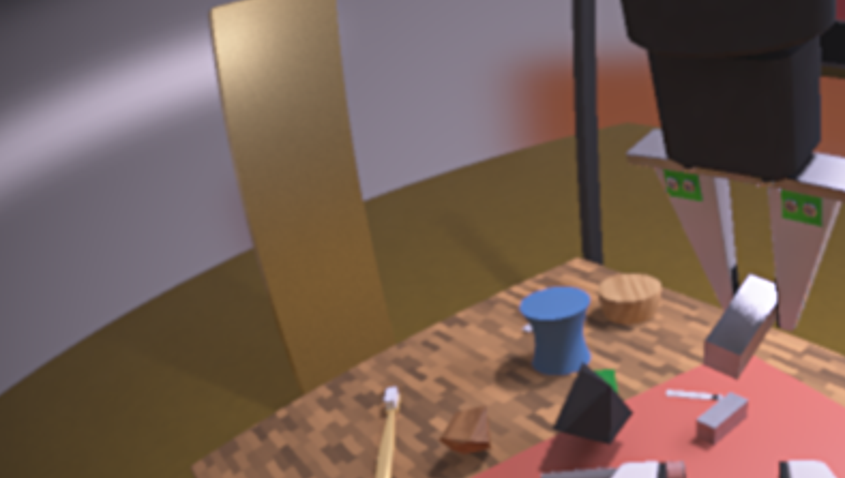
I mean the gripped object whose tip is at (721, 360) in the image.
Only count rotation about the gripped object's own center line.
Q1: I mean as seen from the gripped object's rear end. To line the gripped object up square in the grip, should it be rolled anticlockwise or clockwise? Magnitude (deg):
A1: 10° clockwise

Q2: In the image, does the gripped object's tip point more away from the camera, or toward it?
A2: Toward

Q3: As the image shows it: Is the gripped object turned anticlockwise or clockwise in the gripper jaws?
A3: Clockwise

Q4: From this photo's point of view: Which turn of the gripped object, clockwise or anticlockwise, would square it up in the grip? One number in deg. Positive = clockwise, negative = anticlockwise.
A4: -10
